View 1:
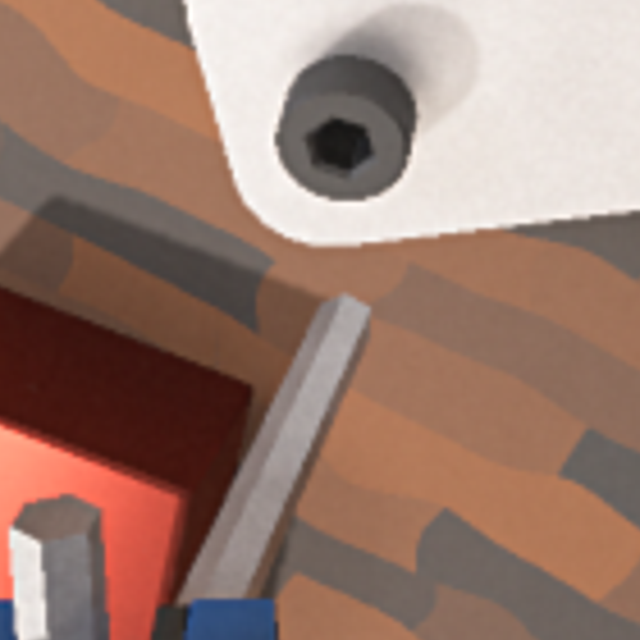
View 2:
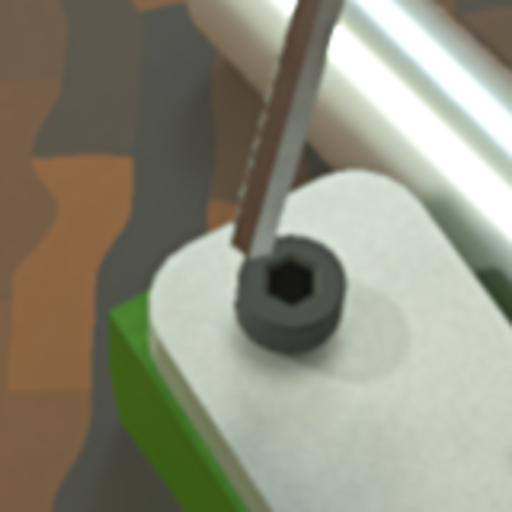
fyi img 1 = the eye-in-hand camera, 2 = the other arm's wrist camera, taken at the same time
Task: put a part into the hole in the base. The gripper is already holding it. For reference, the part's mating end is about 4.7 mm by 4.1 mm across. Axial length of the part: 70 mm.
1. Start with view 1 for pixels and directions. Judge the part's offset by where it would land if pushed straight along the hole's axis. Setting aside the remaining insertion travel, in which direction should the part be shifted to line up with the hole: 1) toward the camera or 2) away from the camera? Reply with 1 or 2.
1
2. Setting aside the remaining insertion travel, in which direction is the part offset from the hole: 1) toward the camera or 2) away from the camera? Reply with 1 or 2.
2
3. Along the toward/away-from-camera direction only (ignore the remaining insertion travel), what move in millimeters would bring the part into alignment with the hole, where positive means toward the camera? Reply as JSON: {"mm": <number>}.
{"mm": 5.5}
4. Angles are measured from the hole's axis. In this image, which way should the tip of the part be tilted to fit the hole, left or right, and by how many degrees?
Left, 6 degrees
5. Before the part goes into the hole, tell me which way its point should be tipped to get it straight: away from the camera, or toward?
Toward
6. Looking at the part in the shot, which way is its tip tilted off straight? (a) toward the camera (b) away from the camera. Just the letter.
b
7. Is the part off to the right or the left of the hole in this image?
The right
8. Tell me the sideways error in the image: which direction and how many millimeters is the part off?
Right, 3.5 mm
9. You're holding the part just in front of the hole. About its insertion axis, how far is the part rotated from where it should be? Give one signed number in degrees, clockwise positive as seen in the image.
+10°
